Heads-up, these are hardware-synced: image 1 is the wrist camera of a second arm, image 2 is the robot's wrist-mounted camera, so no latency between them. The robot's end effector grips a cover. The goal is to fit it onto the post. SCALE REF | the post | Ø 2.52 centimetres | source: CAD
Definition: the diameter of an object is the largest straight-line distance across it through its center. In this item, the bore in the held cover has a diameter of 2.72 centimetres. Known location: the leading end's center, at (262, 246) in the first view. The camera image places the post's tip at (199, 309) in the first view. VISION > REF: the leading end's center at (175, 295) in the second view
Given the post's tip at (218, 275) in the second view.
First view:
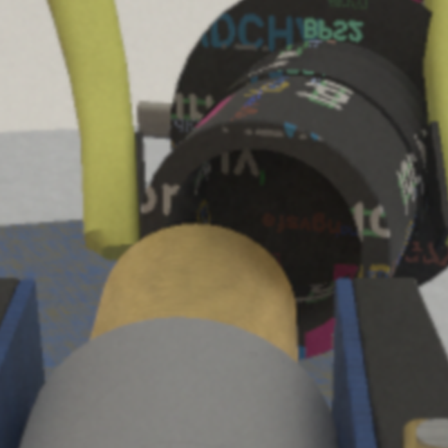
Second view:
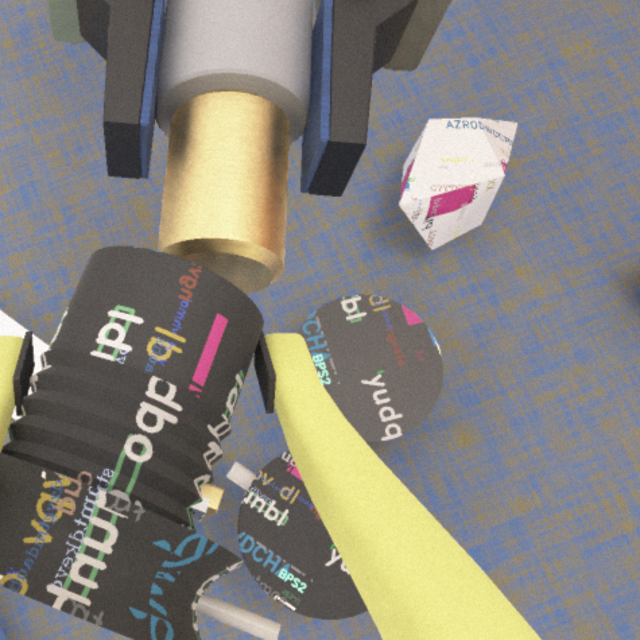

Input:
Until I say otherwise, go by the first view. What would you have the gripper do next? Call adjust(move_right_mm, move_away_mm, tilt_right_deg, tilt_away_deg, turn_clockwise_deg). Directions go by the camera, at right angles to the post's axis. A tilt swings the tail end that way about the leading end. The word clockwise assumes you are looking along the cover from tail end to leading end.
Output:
adjust(-7.8, 6.3, -15, 2, 0)

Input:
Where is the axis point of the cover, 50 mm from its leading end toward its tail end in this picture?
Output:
(341, 134)

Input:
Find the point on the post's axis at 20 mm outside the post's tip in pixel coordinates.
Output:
(205, 250)

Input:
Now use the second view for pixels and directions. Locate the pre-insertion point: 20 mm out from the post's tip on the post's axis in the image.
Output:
(211, 372)

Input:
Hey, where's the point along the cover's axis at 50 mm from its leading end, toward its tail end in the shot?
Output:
(70, 555)

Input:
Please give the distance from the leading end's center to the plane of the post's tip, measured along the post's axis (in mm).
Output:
7.3 mm

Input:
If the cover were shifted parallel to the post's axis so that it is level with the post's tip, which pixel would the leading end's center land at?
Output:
(178, 259)

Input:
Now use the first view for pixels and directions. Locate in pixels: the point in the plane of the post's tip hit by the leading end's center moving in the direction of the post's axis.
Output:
(262, 268)

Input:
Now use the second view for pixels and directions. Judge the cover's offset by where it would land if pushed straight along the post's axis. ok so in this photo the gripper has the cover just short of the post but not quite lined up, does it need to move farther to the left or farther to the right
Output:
farther to the right
